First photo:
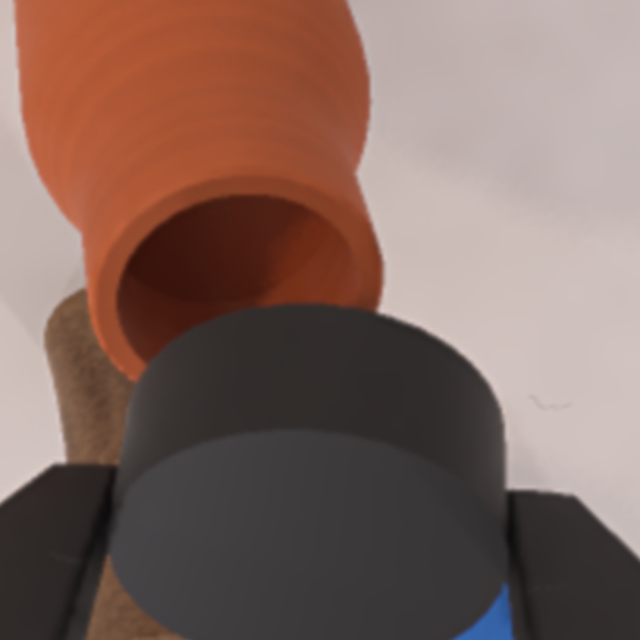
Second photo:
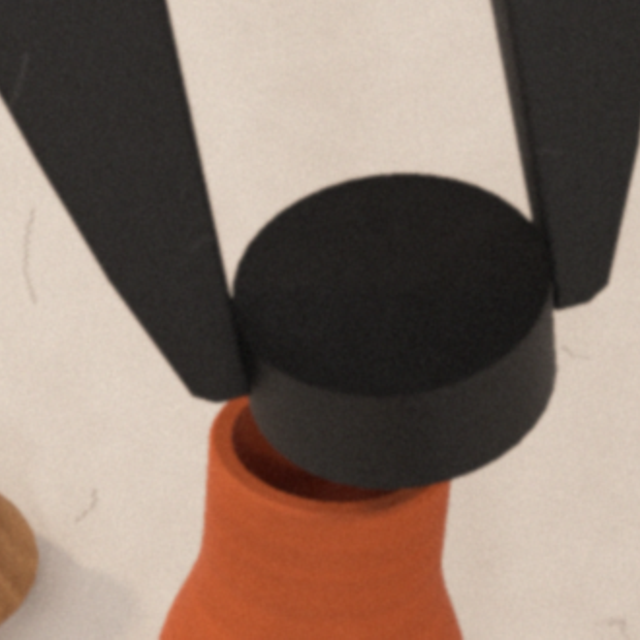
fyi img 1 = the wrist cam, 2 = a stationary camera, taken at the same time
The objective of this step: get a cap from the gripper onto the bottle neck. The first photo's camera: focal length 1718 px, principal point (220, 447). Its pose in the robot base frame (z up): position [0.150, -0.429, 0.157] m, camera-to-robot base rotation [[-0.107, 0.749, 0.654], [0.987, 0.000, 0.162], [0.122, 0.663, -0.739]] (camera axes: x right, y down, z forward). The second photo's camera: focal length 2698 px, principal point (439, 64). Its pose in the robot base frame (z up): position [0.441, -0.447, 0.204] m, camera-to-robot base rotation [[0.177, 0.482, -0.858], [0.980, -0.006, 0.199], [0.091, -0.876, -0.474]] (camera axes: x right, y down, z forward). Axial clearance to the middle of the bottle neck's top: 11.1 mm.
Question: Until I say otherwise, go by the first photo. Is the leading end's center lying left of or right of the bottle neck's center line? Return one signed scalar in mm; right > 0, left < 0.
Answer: 3.5
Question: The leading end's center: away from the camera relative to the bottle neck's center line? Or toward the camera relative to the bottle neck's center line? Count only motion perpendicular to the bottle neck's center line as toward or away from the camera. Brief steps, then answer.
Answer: The first photo: leading end at (314, 433), bottle neck at (238, 297)
The second photo: leading end at (401, 373), bottle neck at (332, 439)
Let g be the gap along the axis, d the offset away from the first photo's camera, and s the offset to the right in the first photo
s ≈ 3.5 mm
In the first photo it looks 11.6 mm out along the axis: 0.61 g + 0.79 d - 0.02 s = 11.6
In the second photo it looks 6.7 mm out along the axis: 0.81 g - 0.52 d + 0.29 s = 6.7
Solving: g = 11.0 mm, d = 6.3 mm
=> away
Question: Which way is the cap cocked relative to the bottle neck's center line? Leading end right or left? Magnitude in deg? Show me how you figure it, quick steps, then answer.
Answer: Leading end at (314, 433)
10 mm back along its center line: (307, 535)
If it were straight, that would be at (336, 522)
The difference has a component of 31.2 px left
At about 13.53 px/mm, that's 31.2 / 13.53 = 2.3 mm
Its tail end leans asin(2.3 / 10) = 13° that way, so its leading end points right
=> right, 13 degrees
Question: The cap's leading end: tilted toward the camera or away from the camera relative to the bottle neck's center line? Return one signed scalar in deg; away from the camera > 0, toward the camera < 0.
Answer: -6
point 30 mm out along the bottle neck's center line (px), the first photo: (295, 562)
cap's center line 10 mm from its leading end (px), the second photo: (393, 298)
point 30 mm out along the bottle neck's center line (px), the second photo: (355, 176)
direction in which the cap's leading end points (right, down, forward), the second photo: [0.07, 0.77, 0.63]
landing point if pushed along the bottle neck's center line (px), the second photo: (392, 468)
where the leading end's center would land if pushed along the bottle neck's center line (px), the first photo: (293, 345)
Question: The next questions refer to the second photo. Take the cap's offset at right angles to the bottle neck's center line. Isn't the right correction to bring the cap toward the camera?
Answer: No
